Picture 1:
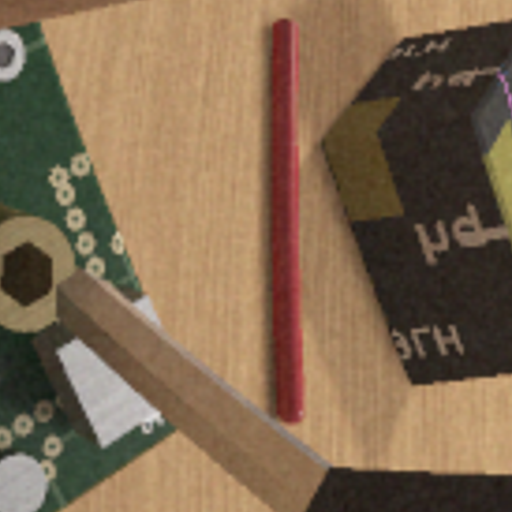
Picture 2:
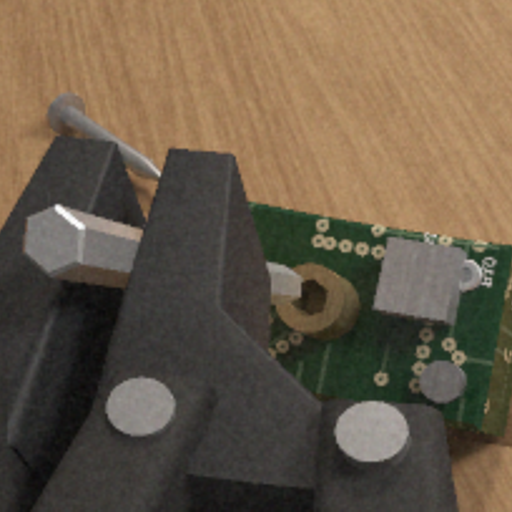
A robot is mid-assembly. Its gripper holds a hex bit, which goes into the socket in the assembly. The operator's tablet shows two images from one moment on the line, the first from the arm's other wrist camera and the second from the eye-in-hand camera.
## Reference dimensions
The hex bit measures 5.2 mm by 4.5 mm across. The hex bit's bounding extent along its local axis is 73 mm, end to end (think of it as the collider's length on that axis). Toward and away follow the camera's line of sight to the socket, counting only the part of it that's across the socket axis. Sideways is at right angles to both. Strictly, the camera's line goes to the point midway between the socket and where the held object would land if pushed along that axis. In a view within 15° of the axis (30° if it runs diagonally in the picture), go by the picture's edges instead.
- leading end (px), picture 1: x=78, y=297
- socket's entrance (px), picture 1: x=26, y=274
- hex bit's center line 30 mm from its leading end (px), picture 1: x=281, y=470
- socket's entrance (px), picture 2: x=309, y=297
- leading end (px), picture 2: x=284, y=285
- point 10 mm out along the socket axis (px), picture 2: x=282, y=283
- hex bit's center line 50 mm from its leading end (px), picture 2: x=159, y=263
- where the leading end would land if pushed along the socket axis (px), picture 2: x=308, y=298
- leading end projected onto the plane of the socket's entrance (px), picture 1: x=25, y=274

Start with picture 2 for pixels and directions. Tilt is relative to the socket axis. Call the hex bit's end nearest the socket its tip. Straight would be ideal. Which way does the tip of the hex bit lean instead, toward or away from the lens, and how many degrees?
Away from the lens, 11°
